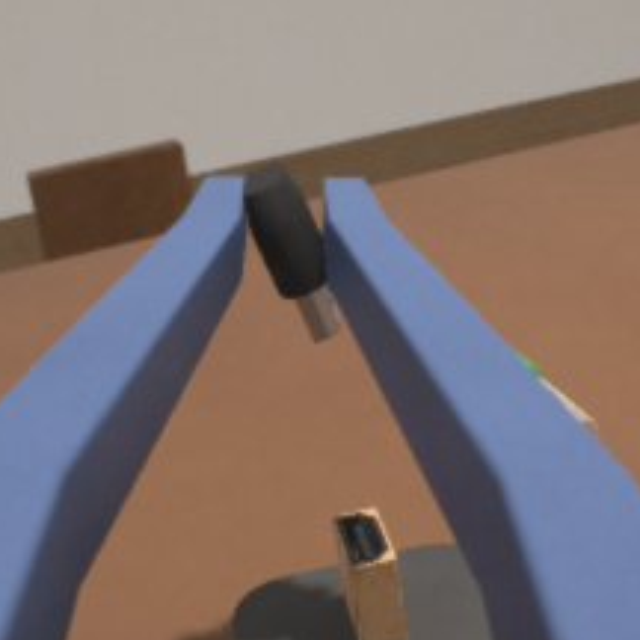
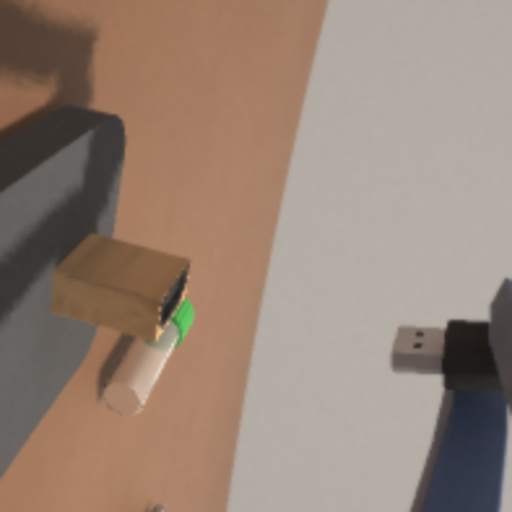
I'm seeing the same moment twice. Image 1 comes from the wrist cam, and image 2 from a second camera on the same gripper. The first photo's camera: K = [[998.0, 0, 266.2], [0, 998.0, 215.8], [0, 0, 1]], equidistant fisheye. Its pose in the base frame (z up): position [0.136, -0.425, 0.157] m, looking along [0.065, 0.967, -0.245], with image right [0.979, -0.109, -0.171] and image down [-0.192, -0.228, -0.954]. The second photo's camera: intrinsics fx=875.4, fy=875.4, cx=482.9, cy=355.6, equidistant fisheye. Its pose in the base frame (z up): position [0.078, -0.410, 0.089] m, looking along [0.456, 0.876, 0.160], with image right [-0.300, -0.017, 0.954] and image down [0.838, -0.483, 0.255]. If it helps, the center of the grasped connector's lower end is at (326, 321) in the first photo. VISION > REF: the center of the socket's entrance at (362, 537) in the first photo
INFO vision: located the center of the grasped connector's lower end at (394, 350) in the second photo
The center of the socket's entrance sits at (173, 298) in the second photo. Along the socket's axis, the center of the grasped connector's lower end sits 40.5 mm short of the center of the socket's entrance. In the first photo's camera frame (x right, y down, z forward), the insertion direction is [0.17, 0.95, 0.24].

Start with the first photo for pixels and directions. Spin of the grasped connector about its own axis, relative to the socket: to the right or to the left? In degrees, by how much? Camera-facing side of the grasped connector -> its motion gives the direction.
8 degrees left

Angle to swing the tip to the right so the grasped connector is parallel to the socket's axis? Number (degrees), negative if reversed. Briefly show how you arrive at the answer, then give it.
Tip at (326, 321)
20 mm back along its center line: (278, 214)
If it were straight, that would be at (306, 204)
The difference has a component of 29.9 px to the left
At about 6.36 px/mm, that's 29.9 / 6.36 = 4.7 mm
Its rear end leans asin(4.7 / 20) = 14° that way, so its tip points to the right
So: -14

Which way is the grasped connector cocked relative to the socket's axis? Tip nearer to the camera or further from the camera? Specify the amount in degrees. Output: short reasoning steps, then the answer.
If it were straight, the grasped connector would be seen about 69° from end-on
It's seen about 67° from end-on
Its rear end leans 69 - 67 = 2° nearer to the camera, so its tip points further from the camera
So: 2 degrees further
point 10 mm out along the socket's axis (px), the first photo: (355, 489)
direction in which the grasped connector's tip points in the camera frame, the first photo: [0.40, 0.88, 0.27]
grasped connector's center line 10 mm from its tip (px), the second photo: (450, 353)
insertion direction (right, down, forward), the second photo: [-0.95, -0.26, -0.16]
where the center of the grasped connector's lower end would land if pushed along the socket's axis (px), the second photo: (178, 292)
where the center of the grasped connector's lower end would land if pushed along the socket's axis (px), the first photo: (360, 528)
